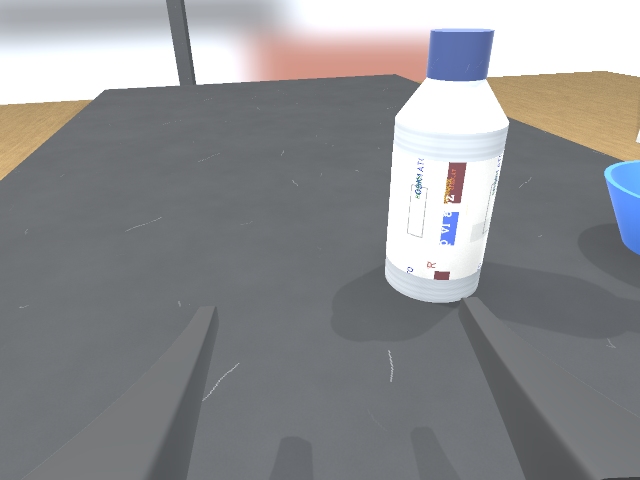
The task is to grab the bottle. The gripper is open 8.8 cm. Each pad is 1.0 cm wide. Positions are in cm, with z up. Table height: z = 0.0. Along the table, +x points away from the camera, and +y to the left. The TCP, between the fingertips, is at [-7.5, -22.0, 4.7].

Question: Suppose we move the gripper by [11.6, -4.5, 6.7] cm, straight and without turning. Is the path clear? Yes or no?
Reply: No

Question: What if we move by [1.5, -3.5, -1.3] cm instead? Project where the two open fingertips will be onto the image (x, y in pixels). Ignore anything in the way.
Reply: [315, 316] and [529, 308]

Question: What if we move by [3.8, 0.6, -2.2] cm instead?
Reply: [227, 300] and [416, 294]
